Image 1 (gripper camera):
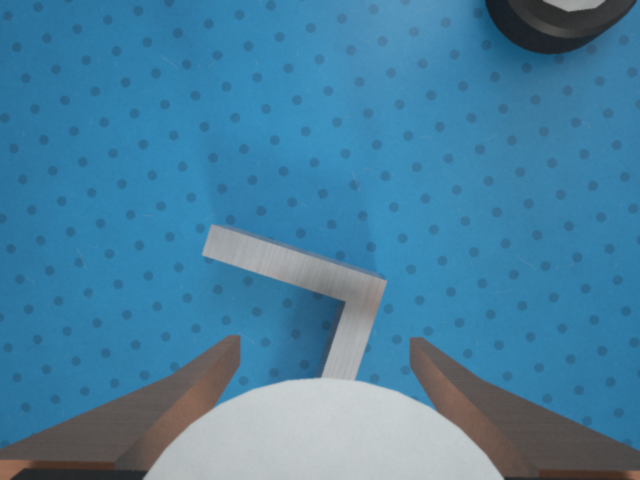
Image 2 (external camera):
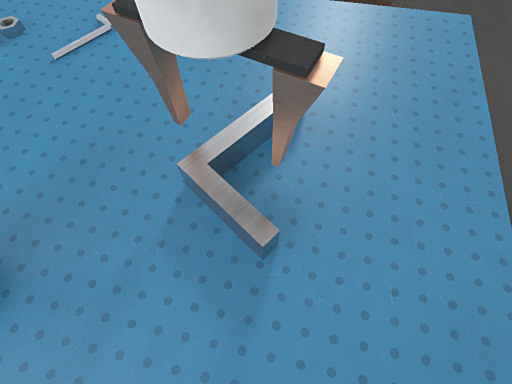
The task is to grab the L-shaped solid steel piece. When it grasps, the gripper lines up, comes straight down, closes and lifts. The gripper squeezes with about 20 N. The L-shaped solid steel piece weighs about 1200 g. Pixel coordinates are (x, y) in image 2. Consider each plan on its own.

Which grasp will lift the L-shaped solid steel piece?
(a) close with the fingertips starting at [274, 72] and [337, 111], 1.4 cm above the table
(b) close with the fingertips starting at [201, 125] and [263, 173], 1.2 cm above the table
(b)

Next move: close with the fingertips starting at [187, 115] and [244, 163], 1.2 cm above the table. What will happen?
It's held firmly, and lifts cleanly.

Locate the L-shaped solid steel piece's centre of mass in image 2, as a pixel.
[244, 158]

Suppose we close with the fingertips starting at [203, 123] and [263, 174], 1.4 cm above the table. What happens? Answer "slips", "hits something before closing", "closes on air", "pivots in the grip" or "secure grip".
secure grip

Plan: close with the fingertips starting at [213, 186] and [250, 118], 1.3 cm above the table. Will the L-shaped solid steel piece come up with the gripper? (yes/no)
no

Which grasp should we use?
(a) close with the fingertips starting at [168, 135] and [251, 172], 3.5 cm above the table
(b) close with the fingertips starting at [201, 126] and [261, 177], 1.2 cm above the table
(b)
